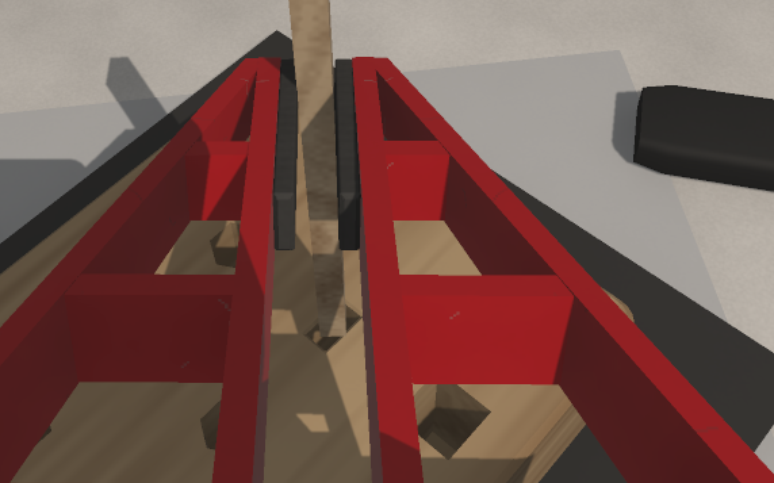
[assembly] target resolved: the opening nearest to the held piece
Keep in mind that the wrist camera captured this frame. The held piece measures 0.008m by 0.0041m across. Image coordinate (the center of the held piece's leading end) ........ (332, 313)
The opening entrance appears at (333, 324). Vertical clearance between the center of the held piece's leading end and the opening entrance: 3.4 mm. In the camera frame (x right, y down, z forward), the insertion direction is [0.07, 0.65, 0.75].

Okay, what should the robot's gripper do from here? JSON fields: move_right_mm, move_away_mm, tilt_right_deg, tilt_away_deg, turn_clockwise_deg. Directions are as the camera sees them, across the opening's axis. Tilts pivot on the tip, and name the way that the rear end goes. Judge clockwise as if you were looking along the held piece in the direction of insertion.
{"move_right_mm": 0.0, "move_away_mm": 0.0, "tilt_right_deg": 0, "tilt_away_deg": 0, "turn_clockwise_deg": 43}

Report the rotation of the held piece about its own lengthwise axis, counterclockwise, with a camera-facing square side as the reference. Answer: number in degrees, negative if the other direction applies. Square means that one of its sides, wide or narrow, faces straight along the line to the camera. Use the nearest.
-3
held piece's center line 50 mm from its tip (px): (317, 108)
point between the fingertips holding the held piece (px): (316, 82)
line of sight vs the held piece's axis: 29 degrees
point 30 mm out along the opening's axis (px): (325, 217)
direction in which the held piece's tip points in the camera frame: [0.07, 0.65, 0.75]
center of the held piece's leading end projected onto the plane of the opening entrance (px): (333, 324)
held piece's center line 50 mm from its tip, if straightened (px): (317, 108)
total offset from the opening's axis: 0 mm
